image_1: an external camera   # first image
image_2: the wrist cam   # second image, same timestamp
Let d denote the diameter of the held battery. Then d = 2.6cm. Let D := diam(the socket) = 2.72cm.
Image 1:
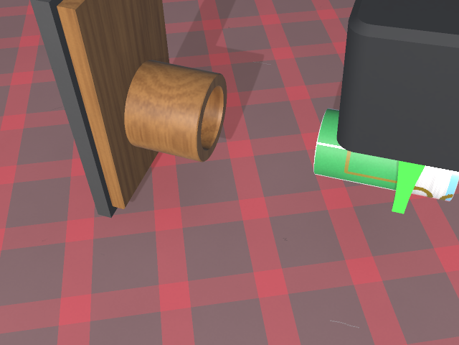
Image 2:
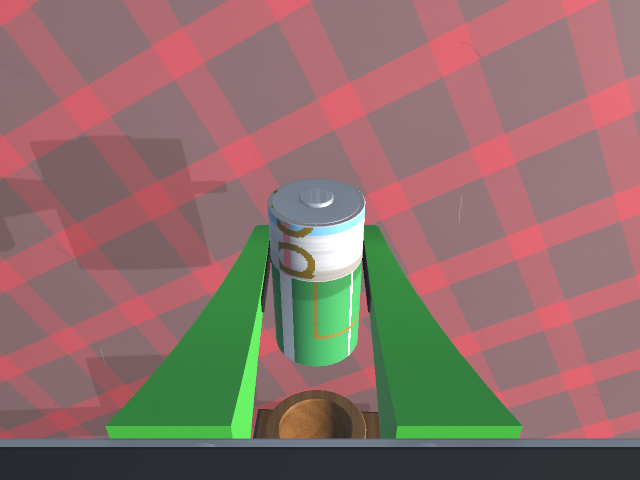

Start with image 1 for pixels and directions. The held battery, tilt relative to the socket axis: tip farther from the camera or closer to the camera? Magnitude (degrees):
farther, 3.0°
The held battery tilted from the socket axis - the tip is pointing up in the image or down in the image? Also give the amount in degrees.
down, 1.8°
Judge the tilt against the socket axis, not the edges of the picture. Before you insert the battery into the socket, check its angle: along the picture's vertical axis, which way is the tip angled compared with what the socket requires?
Down
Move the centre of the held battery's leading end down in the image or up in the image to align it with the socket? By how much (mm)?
down, 0.3 mm
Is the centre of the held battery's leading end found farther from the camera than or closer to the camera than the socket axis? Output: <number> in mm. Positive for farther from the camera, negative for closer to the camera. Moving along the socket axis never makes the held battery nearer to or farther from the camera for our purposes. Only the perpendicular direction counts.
-2.0
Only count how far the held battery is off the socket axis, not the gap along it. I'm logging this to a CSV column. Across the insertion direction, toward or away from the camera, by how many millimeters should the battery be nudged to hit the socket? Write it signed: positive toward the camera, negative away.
-2.0
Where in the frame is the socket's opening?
(212, 118)
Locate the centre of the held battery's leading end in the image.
(320, 141)
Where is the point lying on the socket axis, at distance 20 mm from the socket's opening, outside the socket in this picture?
(259, 128)
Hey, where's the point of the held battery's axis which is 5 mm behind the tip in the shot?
(333, 143)
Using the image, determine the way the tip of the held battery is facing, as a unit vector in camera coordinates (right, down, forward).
[-0.94, -0.20, 0.28]
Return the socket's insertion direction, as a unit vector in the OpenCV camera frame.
[-0.95, -0.23, 0.22]
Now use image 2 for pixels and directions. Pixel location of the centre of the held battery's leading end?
(317, 336)
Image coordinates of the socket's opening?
(315, 427)
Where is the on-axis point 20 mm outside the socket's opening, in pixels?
(314, 388)
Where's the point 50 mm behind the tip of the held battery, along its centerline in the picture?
(316, 199)
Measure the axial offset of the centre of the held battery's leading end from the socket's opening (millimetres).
45.2 mm
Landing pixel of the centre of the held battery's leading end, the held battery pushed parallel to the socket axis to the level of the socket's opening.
(319, 431)
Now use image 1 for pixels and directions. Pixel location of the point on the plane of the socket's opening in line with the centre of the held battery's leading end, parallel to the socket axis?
(211, 117)
